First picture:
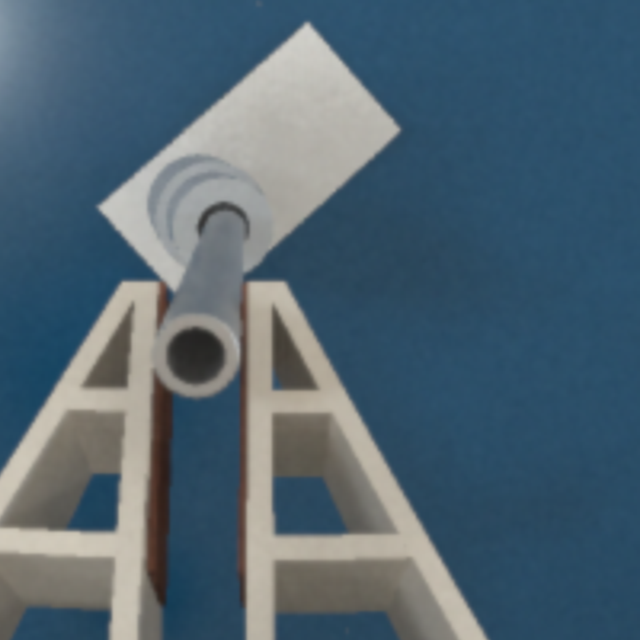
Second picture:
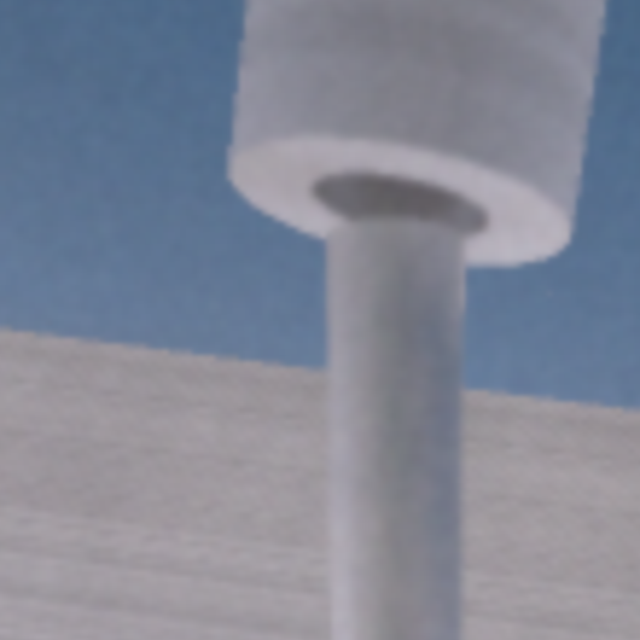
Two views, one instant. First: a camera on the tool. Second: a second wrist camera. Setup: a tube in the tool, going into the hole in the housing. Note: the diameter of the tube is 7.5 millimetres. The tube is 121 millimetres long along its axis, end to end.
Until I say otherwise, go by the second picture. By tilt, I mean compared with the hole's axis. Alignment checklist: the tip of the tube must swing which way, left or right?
right

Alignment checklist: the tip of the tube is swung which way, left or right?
left
